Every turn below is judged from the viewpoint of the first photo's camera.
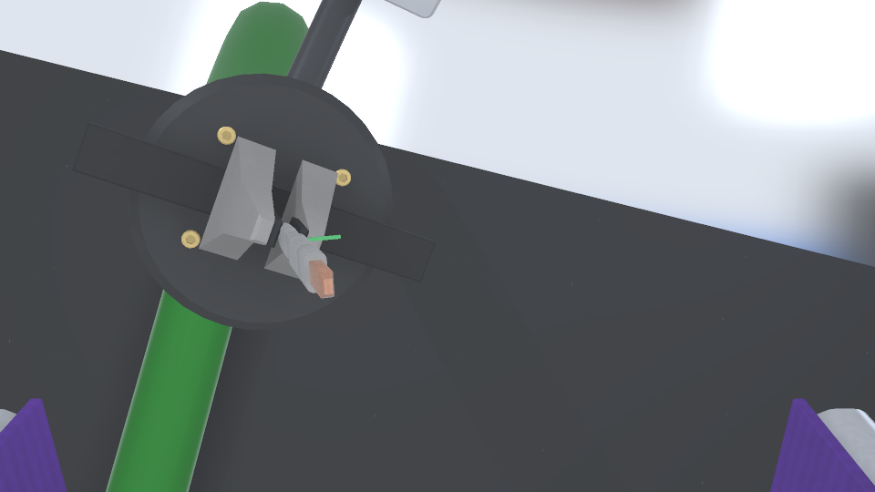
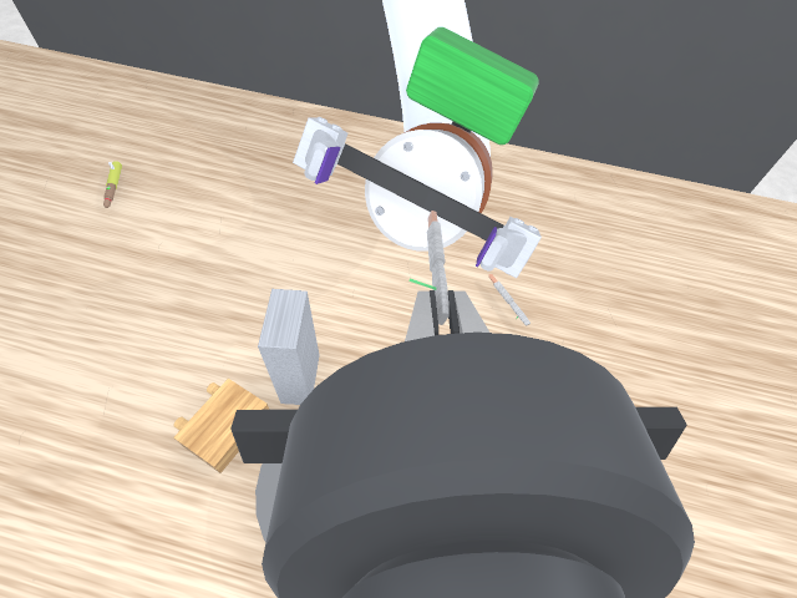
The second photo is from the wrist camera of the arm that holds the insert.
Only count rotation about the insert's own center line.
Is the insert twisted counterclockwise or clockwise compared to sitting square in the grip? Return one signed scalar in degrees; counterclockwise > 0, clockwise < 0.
23

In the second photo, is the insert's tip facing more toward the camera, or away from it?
away

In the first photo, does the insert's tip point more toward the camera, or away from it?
toward
